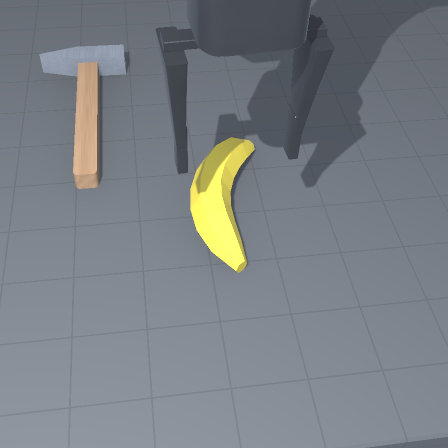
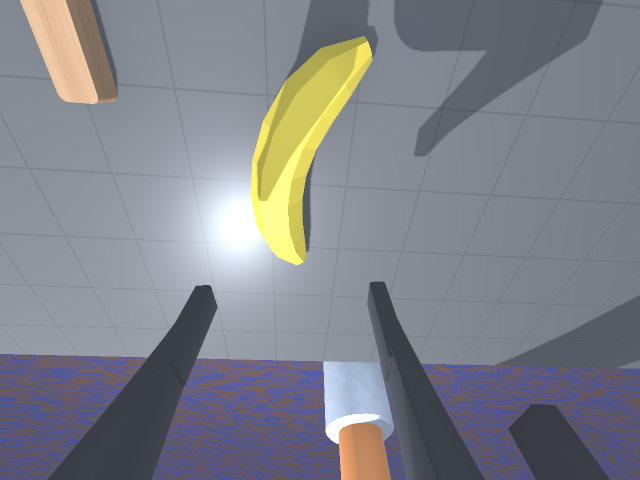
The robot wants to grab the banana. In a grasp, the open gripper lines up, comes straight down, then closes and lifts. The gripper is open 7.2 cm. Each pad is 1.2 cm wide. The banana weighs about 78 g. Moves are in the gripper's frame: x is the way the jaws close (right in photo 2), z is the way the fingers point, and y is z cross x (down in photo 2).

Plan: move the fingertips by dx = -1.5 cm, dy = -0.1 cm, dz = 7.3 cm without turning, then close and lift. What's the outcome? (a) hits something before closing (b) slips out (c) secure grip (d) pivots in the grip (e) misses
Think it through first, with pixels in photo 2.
Open fingertips: [227, 221] and [329, 219]
Their height above the table: 0.9 cm
Way in: clear.
The fingers overlap it by 1.9 cm from their tips.
Width at the pads: 3.1 cm
Once gripped, the pads press on it head-on.
Weight: about 78 g
Center of mass: [291, 170], 3.9 cm horizontally from the middle of where it's gripped
The pads can hold that.
Answer: c

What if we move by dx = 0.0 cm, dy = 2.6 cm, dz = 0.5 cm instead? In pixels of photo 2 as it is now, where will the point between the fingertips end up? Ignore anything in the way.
[295, 324]

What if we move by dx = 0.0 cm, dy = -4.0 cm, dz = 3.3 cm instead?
[291, 188]

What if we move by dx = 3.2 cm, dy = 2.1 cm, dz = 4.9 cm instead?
[346, 265]

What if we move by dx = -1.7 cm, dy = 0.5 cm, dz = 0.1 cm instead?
[256, 301]
